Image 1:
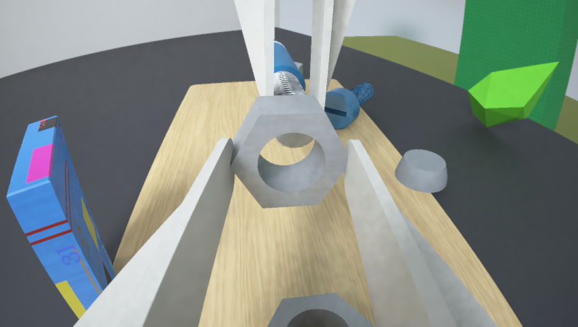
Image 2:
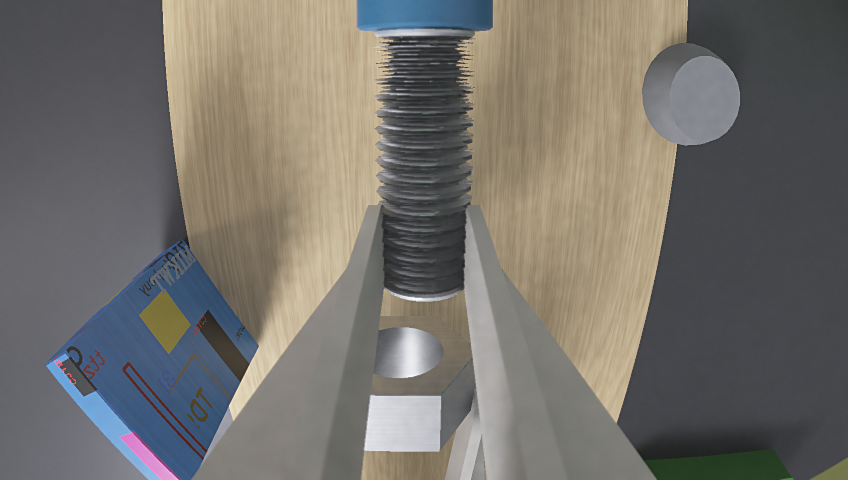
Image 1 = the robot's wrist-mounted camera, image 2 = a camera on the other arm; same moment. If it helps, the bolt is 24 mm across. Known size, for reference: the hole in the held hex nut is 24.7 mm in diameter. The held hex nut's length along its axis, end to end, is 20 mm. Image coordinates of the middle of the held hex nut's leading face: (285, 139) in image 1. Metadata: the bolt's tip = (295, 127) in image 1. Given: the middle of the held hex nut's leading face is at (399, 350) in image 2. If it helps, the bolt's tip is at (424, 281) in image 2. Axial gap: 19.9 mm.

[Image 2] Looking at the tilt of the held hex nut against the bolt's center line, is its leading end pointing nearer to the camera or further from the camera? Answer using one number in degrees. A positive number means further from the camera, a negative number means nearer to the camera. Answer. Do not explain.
0
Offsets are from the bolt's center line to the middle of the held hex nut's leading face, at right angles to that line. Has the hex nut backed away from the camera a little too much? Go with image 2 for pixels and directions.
No
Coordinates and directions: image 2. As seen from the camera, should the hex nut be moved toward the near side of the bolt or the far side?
far
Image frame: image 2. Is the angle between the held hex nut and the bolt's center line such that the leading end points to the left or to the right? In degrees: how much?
0°
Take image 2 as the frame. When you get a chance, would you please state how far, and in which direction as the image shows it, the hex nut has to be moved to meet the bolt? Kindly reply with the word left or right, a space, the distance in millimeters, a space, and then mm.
right 7.2 mm
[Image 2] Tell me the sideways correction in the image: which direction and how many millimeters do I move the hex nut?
Right, 7.2 mm
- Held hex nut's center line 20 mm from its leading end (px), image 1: (291, 163)
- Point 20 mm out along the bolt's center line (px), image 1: (302, 146)
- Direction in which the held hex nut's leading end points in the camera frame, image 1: [-0.12, -0.50, 0.86]
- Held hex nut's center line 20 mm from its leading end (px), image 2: (401, 404)
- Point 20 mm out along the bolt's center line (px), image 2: (424, 344)
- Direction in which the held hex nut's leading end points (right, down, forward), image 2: [0.00, -0.93, -0.37]
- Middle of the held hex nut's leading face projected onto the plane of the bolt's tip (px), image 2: (397, 287)
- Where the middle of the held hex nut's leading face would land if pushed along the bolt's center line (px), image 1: (280, 120)
